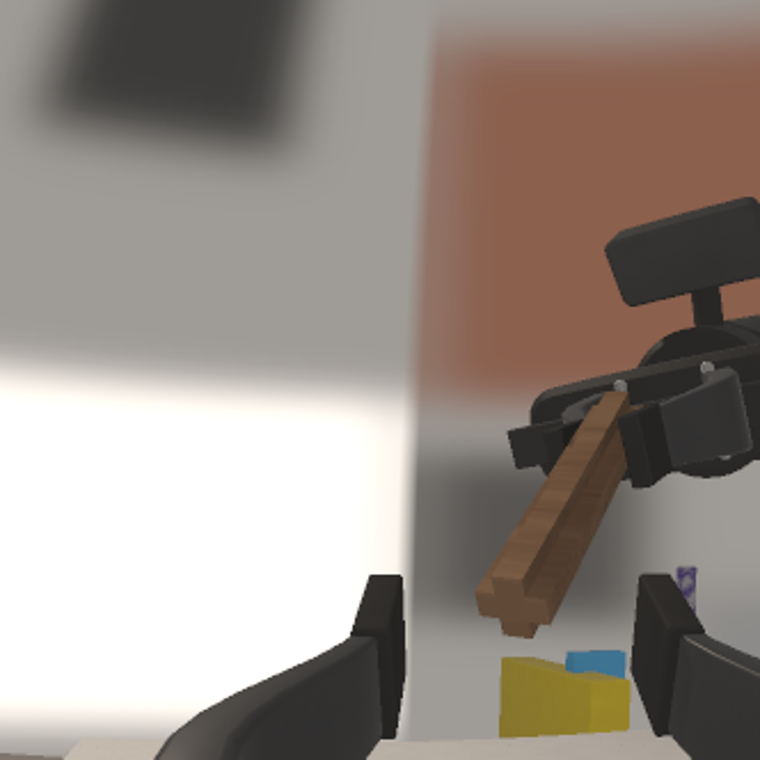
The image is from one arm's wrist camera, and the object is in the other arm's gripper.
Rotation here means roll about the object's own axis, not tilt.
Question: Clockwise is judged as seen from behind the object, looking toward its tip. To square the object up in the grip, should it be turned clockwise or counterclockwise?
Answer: Clockwise
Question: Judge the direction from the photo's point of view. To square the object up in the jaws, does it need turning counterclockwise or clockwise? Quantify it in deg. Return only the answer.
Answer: 14° counterclockwise
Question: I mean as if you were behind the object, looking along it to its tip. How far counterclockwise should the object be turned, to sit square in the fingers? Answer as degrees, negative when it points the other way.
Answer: -14
